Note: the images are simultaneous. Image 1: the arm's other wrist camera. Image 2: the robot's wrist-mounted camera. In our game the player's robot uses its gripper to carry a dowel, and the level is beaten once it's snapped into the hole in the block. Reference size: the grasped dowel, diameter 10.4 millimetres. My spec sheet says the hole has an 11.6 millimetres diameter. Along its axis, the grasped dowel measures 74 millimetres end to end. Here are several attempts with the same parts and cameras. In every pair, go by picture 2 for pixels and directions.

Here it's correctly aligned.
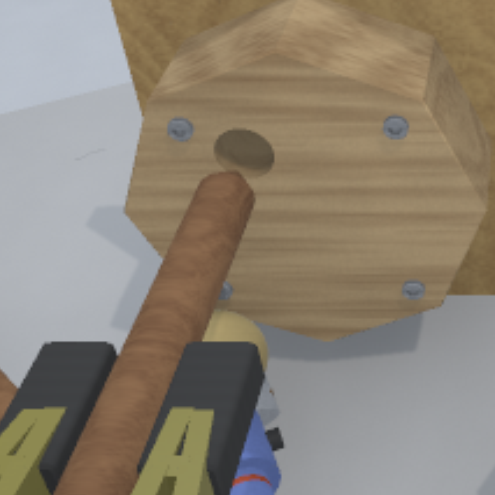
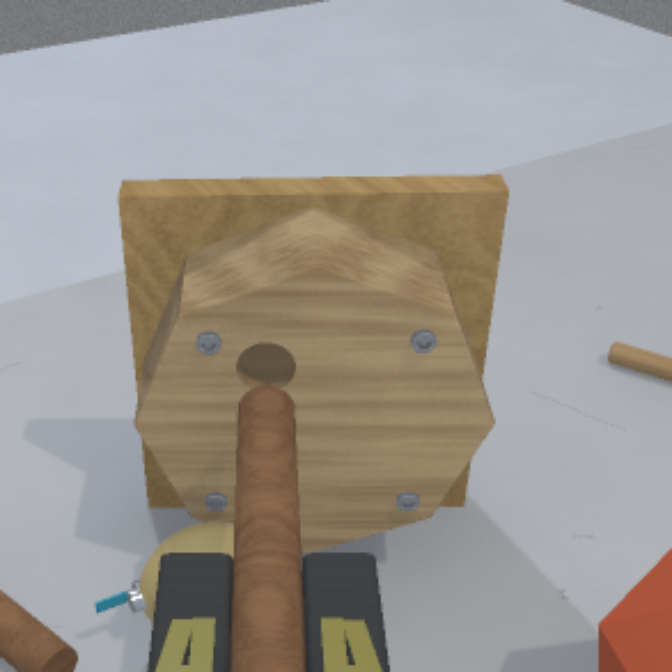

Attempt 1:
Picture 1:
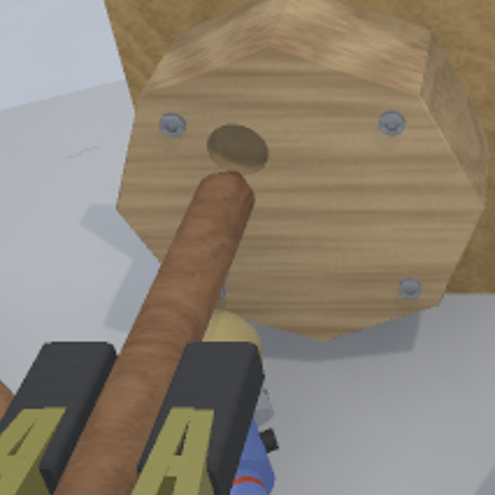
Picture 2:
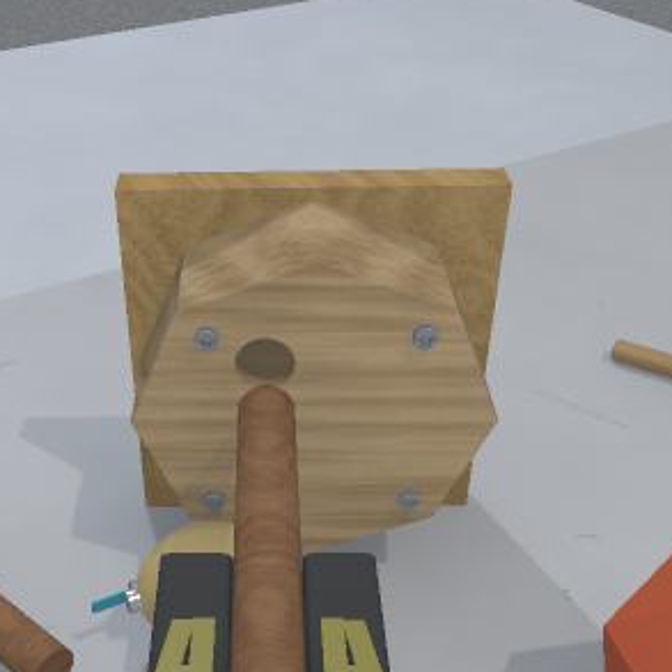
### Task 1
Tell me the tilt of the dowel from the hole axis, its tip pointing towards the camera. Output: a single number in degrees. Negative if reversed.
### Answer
0
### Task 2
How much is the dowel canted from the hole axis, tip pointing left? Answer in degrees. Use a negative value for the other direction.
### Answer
0
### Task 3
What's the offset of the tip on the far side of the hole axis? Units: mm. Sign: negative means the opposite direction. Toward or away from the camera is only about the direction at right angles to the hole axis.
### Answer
+2.5
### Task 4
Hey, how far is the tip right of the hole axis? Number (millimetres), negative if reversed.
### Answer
+0.2

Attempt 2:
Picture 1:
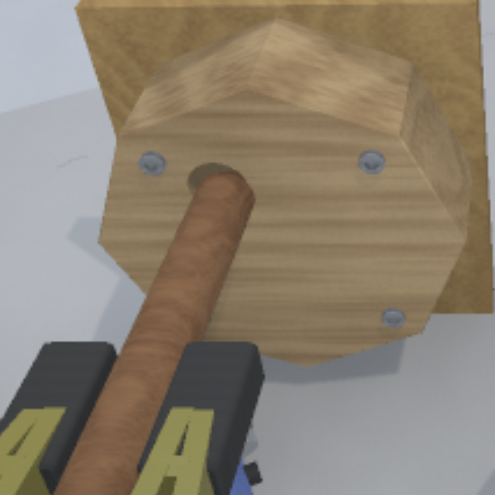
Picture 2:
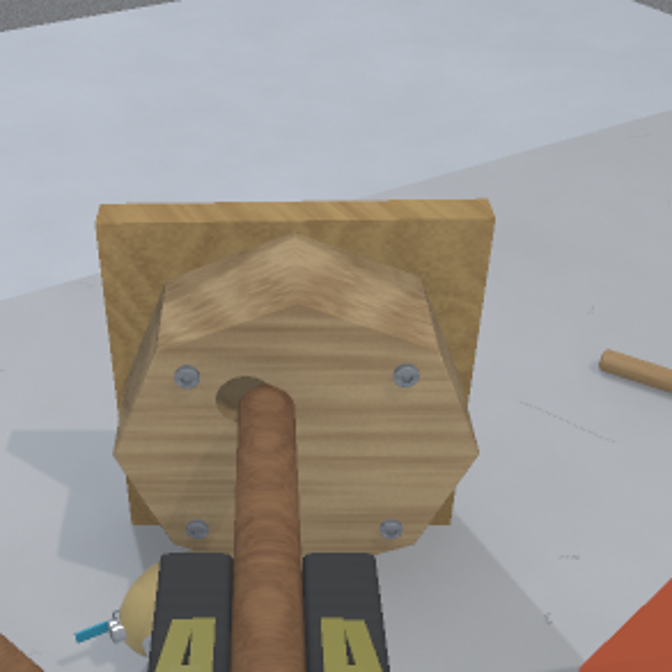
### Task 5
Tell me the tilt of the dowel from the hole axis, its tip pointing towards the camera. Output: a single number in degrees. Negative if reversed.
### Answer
-2
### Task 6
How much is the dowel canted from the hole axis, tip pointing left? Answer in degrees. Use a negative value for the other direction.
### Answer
0
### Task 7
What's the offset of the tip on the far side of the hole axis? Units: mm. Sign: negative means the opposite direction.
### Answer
-3.2
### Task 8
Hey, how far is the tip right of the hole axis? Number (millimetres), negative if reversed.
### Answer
+3.8

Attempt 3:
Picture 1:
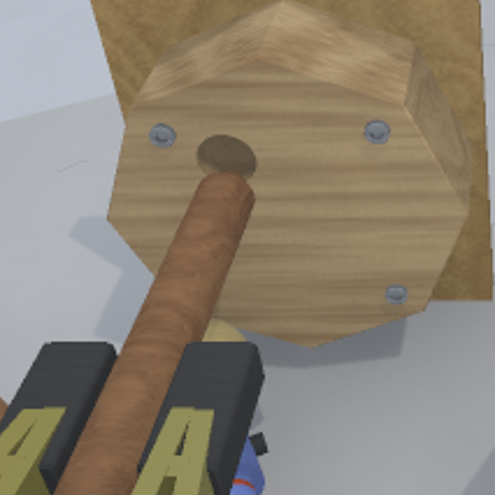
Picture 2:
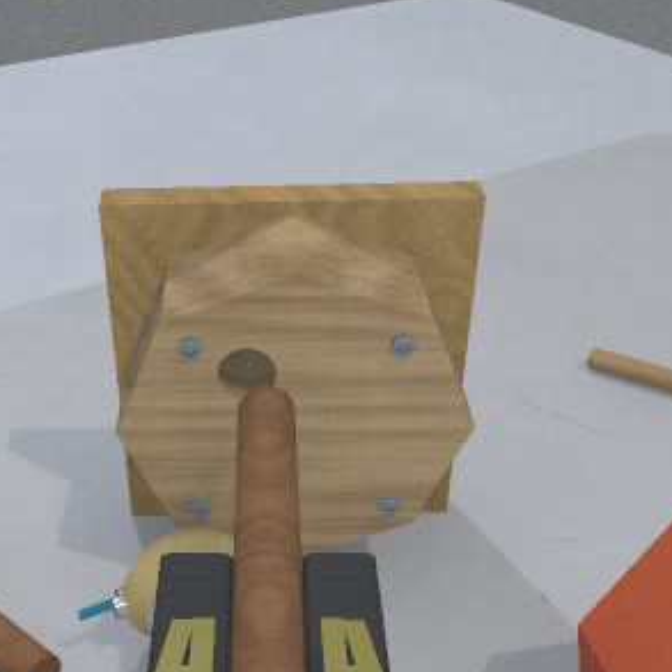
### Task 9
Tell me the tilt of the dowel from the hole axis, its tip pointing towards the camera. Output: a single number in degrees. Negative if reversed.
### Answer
+1
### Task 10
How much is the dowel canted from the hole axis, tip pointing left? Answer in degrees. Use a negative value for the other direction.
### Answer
-1
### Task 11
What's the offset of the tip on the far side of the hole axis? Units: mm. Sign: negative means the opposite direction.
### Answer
-1.4
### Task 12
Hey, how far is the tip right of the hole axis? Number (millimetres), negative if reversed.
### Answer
+3.6
